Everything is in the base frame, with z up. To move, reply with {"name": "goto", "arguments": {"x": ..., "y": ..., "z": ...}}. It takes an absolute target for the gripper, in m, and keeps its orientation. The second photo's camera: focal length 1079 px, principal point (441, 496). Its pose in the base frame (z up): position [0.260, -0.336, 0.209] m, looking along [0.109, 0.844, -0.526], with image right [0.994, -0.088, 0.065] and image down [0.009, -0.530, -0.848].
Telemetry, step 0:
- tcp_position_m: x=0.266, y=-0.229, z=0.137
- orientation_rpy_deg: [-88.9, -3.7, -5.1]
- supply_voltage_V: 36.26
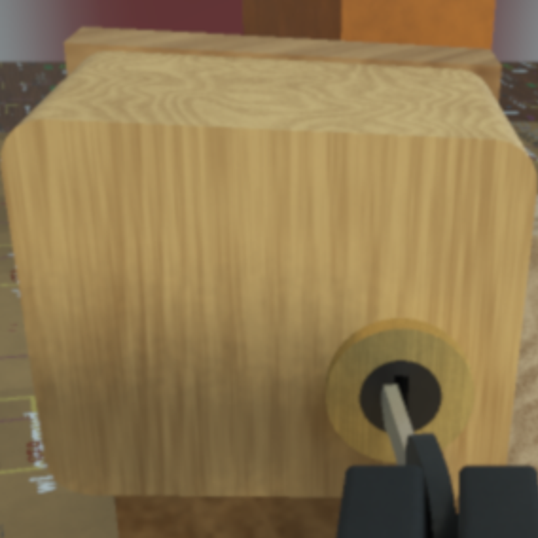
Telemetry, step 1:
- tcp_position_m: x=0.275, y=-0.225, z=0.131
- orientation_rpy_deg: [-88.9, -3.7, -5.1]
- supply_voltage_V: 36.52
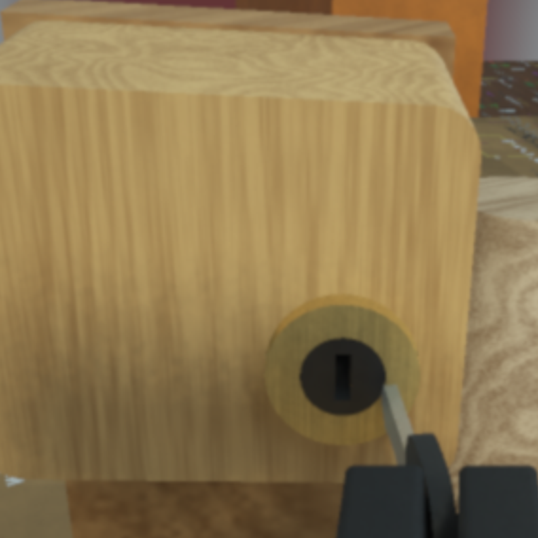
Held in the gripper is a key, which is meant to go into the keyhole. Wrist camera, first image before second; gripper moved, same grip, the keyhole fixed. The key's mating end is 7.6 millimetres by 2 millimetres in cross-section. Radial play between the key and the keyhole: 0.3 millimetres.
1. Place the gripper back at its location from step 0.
{"name": "goto", "arguments": {"x": 0.266, "y": -0.229, "z": 0.137}}
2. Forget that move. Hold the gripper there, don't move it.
{"name": "goto", "arguments": {"x": 0.275, "y": -0.225, "z": 0.131}}
